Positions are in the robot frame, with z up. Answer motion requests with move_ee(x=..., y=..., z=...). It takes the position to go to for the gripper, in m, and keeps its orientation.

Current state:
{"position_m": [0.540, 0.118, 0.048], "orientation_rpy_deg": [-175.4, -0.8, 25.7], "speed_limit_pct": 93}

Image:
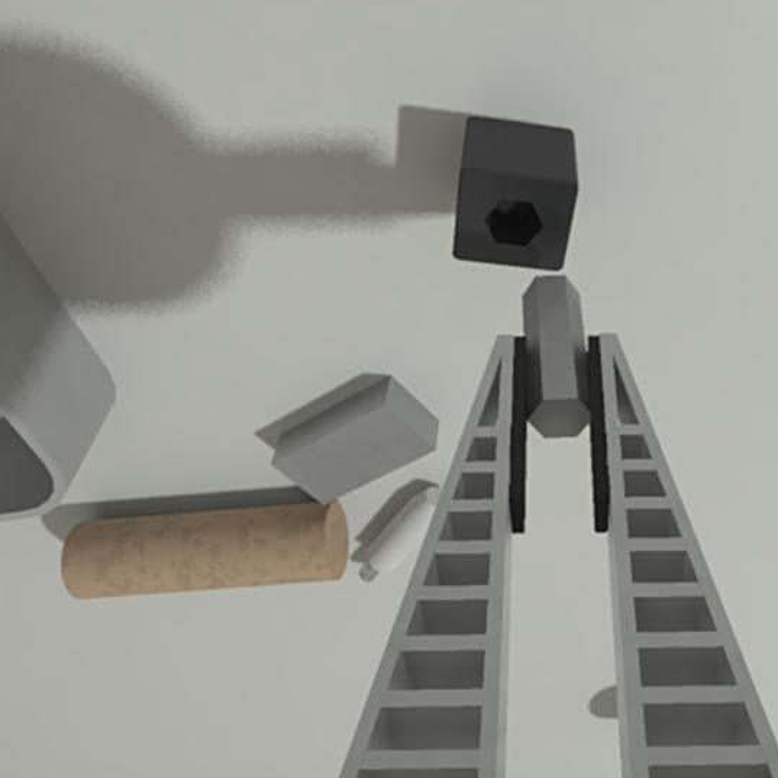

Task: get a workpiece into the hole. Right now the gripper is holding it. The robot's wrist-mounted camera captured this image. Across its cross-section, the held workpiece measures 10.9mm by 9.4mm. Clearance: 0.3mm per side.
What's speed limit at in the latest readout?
93%

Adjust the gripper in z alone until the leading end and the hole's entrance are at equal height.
move_ee(x=0.540, y=0.118, z=0.037)
